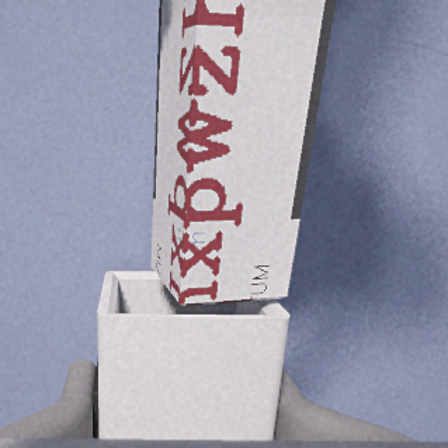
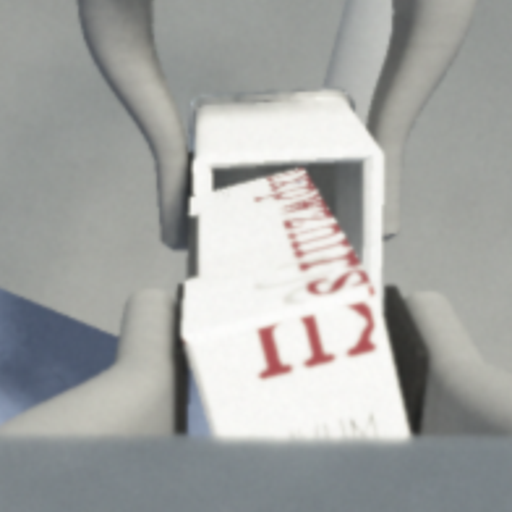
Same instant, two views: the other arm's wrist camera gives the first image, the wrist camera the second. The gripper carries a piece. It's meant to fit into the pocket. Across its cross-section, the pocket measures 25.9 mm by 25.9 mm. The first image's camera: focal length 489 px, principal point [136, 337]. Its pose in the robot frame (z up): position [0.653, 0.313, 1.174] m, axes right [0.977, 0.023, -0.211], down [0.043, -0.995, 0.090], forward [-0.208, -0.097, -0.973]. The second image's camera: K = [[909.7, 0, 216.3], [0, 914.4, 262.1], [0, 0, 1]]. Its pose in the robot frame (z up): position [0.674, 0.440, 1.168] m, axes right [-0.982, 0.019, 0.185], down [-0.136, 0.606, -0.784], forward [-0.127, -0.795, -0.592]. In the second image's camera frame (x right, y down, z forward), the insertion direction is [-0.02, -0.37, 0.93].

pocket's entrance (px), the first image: [185, 291]
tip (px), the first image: [213, 284]
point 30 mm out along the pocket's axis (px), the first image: [194, 117]
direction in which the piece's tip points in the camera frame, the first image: [-0.02, 0.89, 0.45]
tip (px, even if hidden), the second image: [260, 236]
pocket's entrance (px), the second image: [289, 239]
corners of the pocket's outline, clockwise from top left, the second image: [210, 170], [366, 162], [364, 304], [217, 312]
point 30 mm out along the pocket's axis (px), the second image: [309, 313]
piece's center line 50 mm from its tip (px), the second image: [286, 342]
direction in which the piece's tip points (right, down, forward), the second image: [-0.01, -0.27, 0.96]
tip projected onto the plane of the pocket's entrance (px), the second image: [260, 232]
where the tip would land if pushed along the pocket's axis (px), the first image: [213, 293]

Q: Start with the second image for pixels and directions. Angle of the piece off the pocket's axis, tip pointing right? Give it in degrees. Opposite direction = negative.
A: -1

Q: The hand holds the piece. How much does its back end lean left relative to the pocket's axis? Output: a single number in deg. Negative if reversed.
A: -1

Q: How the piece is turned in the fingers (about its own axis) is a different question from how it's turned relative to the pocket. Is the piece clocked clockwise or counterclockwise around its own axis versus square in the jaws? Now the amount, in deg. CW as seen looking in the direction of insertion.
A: counterclockwise, 16°

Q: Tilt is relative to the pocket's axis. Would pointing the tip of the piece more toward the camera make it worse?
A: No

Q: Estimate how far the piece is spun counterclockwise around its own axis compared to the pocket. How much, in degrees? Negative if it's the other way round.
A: 12

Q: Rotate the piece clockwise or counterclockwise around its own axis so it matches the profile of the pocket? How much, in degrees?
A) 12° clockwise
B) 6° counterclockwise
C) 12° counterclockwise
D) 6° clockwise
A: A

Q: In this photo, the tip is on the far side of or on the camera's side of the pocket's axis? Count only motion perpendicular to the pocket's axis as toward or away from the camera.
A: camera's side

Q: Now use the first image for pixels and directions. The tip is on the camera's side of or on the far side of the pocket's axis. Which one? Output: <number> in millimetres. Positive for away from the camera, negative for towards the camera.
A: -1

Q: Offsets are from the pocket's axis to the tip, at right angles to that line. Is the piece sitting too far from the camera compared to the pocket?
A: No

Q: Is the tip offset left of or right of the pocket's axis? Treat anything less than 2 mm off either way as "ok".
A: right

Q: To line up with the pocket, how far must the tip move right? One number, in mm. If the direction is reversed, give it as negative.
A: -5
